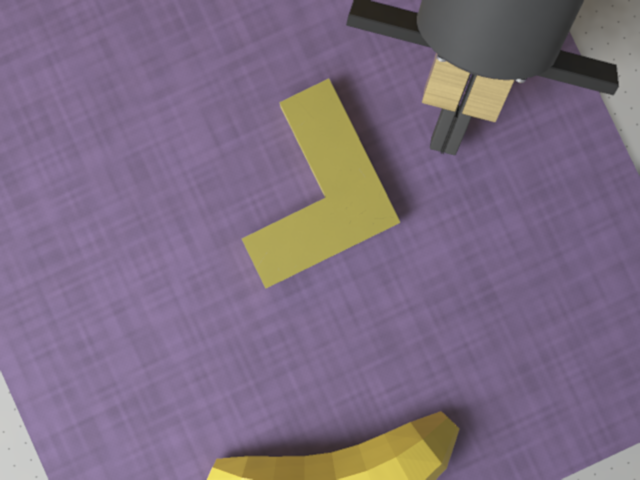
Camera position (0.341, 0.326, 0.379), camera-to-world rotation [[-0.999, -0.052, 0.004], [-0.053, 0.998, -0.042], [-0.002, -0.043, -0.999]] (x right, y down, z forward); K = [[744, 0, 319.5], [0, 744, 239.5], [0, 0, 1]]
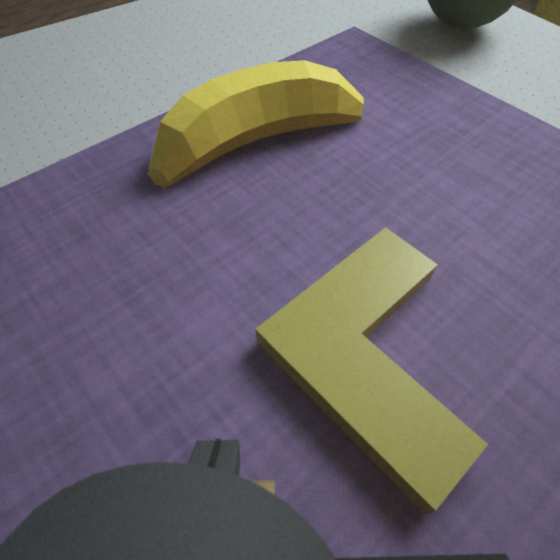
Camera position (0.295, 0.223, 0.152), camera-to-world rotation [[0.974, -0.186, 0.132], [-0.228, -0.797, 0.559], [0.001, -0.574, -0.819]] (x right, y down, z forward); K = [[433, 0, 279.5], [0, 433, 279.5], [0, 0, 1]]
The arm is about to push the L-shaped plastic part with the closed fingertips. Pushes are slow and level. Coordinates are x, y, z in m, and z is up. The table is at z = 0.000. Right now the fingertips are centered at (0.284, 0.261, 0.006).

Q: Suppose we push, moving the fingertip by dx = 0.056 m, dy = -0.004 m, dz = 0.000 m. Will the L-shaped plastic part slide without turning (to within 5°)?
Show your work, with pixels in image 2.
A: The push goes from (218, 453) to (386, 425).
In image 2, it goes mostly right.
The center of mass is at (365, 345).
The push's line passes below the center of mass.
Pushing right, below the center of mass, turns it counterclockwise.
Answer: No
